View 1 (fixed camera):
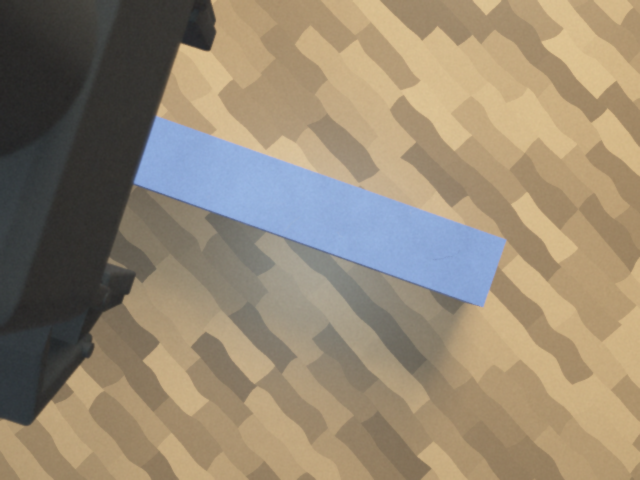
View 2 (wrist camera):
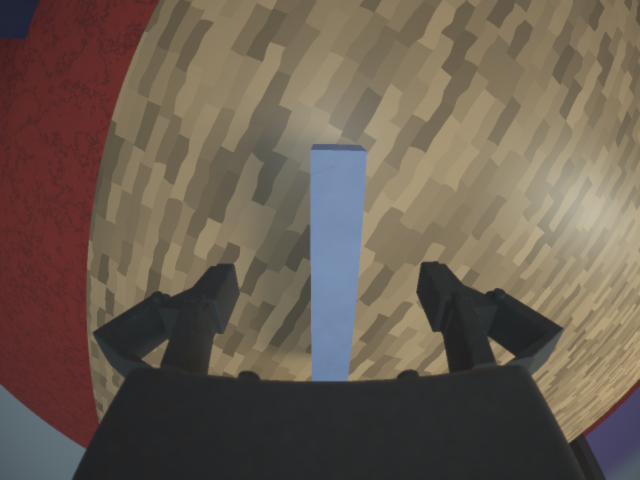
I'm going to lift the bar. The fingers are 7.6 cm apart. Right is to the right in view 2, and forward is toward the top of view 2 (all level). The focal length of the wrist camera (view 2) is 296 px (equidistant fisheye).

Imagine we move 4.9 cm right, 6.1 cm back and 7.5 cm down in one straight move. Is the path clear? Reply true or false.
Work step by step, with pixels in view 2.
Path of the gripper's tip: [327, 280] to [392, 294]
Height above the table: 8.0 cm to 0.5 cm
After 7.4 cm, a finger hits the bar at [318, 302].
Answer: false

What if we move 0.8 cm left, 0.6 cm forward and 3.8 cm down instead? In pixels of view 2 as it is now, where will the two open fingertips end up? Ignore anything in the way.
[240, 231] and [385, 230]

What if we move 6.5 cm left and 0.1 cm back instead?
[118, 274] and [262, 279]
